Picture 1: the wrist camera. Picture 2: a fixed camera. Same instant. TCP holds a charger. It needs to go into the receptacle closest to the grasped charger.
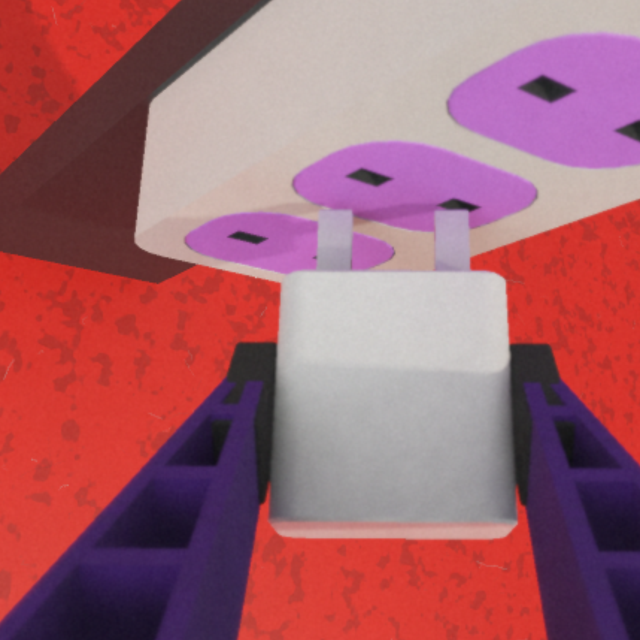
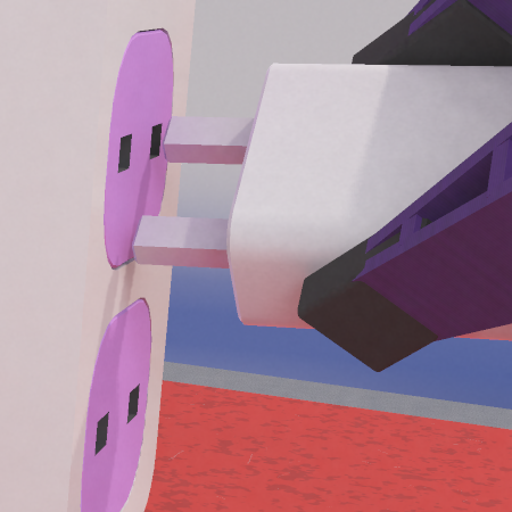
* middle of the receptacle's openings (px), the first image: (415, 192)
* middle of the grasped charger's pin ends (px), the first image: (393, 212)
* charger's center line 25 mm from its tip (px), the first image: (393, 337)
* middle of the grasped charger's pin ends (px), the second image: (152, 188)
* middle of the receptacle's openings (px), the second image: (140, 147)
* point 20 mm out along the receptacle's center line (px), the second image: (270, 159)
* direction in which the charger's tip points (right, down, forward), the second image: [-0.94, -0.05, 0.34]
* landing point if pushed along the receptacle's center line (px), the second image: (137, 186)
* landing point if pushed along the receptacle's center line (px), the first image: (393, 201)
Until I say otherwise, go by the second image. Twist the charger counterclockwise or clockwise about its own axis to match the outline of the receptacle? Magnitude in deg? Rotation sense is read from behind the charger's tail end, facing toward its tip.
38.8° clockwise
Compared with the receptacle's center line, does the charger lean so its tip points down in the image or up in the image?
down
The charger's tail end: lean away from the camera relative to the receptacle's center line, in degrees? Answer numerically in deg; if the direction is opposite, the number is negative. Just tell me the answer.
-3.2
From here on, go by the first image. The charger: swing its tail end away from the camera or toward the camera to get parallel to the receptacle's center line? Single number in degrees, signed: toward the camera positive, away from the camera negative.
-5.0
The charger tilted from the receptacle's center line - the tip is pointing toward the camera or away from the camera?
away
